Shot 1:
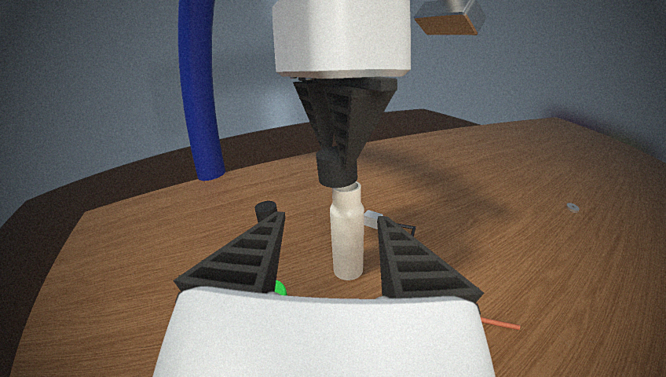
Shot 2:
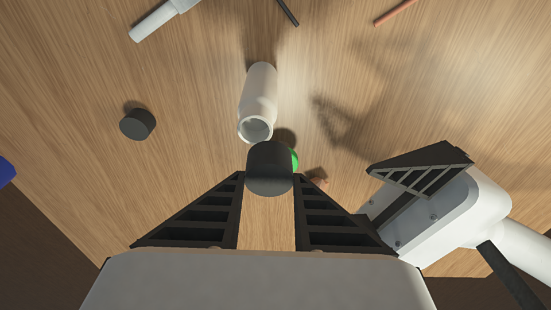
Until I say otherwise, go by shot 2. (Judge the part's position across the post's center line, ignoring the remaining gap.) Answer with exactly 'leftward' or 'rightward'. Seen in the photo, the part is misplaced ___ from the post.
rightward
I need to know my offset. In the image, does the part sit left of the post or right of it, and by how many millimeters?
Right of it, 10.7 mm
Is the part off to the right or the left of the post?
It's off to the right.
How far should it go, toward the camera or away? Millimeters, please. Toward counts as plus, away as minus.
+10.5 mm
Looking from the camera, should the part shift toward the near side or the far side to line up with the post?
Near side
